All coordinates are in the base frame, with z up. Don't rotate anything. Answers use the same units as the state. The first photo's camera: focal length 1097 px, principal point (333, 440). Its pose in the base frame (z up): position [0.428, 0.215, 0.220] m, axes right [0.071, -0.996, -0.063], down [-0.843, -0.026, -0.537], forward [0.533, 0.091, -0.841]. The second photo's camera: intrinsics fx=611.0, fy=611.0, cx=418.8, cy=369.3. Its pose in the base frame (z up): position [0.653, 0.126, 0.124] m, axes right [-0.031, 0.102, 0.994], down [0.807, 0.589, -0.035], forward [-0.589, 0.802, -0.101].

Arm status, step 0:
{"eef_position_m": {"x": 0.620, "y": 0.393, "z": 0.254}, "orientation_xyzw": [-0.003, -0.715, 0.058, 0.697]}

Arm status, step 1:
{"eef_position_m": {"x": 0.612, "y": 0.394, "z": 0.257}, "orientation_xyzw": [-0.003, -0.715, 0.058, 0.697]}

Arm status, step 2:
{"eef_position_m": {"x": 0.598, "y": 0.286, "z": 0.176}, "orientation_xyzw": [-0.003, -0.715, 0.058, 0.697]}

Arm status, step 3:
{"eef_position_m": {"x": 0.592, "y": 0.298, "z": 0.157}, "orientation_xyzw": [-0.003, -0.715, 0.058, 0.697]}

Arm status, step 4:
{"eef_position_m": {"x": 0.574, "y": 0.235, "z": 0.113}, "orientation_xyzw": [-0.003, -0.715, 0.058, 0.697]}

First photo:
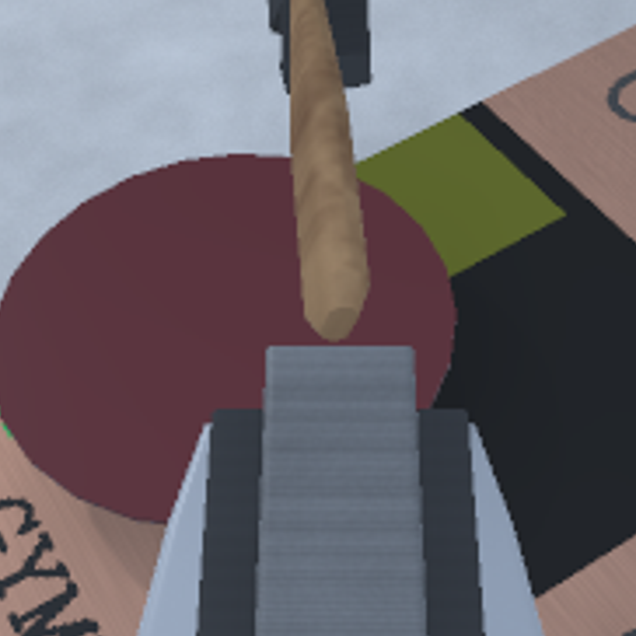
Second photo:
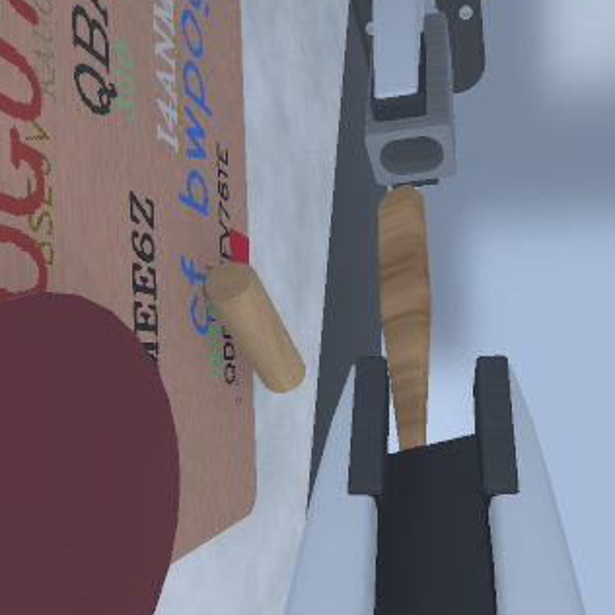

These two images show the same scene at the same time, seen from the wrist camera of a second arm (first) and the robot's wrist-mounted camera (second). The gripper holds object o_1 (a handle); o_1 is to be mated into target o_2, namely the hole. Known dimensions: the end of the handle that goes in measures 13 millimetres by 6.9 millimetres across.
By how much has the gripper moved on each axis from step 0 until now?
{"x": -0.046, "y": -0.158, "z": -0.141}

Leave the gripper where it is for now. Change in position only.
{"x": 0.000, "y": 0.000, "z": 0.000}

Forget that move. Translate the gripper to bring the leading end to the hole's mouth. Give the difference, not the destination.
{"x": -0.014, "y": -0.001, "z": 0.003}

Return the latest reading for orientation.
[-0.003, -0.715, 0.058, 0.697]
